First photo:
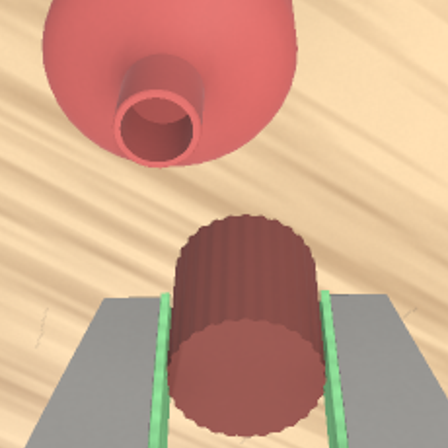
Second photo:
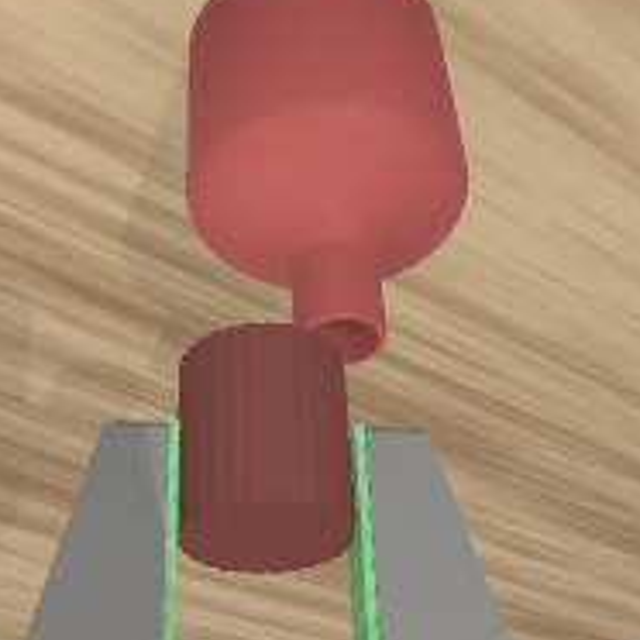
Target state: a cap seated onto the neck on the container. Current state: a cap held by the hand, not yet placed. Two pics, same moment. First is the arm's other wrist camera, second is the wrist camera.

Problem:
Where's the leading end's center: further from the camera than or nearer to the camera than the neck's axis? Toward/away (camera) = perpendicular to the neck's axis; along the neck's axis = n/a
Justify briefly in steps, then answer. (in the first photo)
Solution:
The first photo: leading end at [245, 273], neck at [156, 130]
The second photo: leading end at [261, 369], neck at [340, 342]
Let g be the gap along the axis, d the offset away from the first photo's camera, and s the offset to the right in the first photo
s ≈ 11.4 mm
In the first photo it looks 14.6 mm out along the axis: 0.48 g + 0.87 d - 0.09 s = 14.6
In the second photo it looks 2.0 mm out along the axis: 0.82 g - 0.55 d - 0.15 s = 2.0
Solving: g = 12.1 mm, d = 11.3 mm
=> Further
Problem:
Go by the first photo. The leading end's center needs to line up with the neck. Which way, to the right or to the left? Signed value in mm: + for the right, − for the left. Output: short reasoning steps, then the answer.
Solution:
Leading end at [245, 273], neck at [156, 130]
Gap along the axis ≈ 12.0 mm
Pushed straight on, it lands at [245, 215]
Its miss has a component of 93.9 px to the right
Scale that way ≈ 8.25 px/mm
Offset = 93.9 / 8.25 = 11.4 mm
=> -11.4
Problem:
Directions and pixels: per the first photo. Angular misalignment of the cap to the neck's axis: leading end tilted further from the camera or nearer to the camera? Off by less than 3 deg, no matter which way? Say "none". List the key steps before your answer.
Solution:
Leading end at [245, 273]
10 mm back along its center line: [245, 328]
If it were straight, that would be at [246, 329]
The difference has a component of 0.6 px nearer to the camera
At about 7.21 px/mm, that's 0.6 / 7.21 = 0.1 mm
Its tail end leans asin(0.1 / 10) = 1° that way, so its leading end points further from the camera
=> none
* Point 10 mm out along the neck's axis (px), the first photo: [150, 173]
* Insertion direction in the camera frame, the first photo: [-0.05, -0.61, 0.79]
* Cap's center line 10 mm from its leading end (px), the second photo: [264, 458]
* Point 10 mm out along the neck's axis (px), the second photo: [346, 418]
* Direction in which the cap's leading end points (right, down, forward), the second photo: [0.03, -0.71, 0.71]
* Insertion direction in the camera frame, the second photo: [0.03, -0.70, 0.71]
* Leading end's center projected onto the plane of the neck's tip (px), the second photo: [258, 272]
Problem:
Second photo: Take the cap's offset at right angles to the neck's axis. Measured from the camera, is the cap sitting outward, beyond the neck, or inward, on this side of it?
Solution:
Inward
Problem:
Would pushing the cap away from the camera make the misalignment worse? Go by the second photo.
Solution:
No
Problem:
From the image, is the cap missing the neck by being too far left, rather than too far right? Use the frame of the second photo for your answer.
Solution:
Yes
